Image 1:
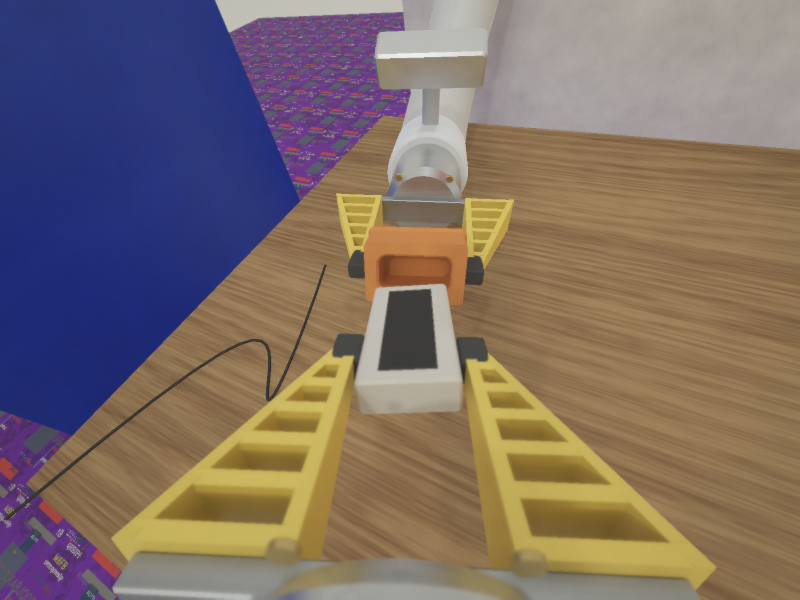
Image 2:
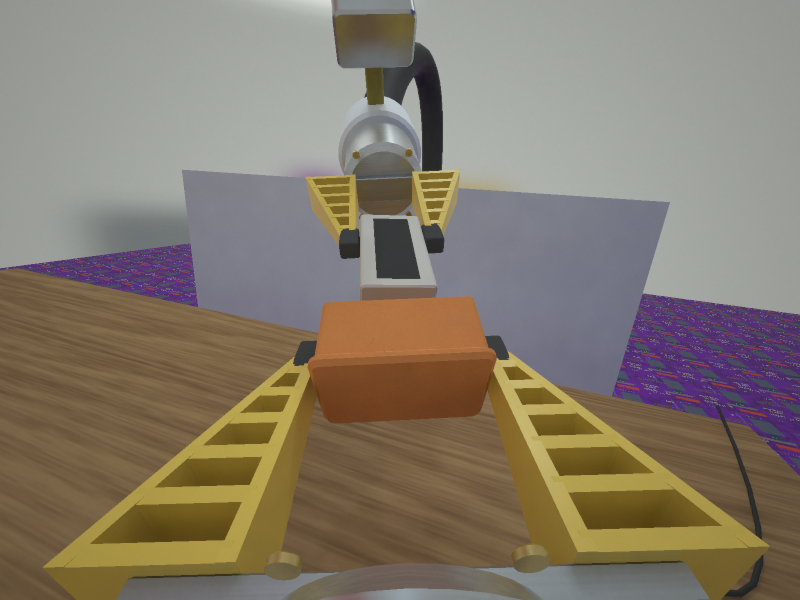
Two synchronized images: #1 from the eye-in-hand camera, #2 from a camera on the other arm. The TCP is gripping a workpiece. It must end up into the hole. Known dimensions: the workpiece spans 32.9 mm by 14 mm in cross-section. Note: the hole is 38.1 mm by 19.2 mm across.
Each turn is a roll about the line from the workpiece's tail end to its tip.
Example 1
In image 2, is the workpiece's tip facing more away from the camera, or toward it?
toward
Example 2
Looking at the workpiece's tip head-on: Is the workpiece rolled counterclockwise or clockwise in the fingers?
clockwise
